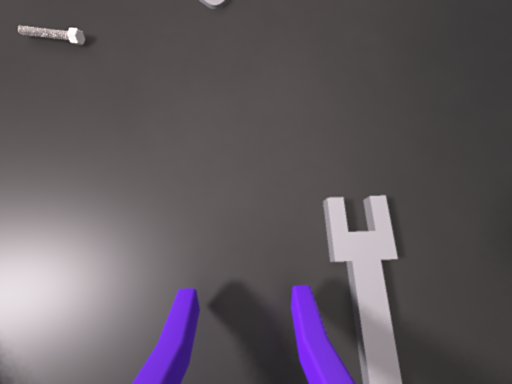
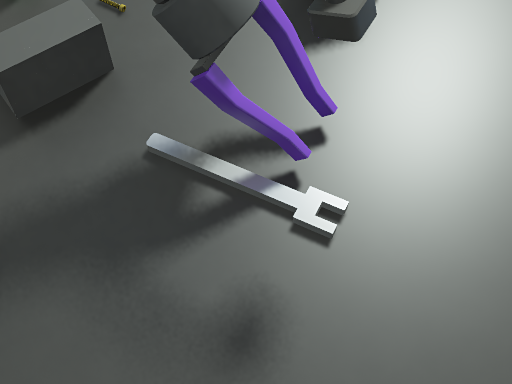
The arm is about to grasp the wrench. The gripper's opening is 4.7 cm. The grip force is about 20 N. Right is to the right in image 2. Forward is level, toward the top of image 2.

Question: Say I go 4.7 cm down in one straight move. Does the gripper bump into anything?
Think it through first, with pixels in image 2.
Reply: Path of the gripper's tip: (316, 133) to (313, 163)
Height above the table: 1.6 cm to -3.1 cm
After 1.0 cm, a finger hits the table at (321, 123).
Answer: Yes
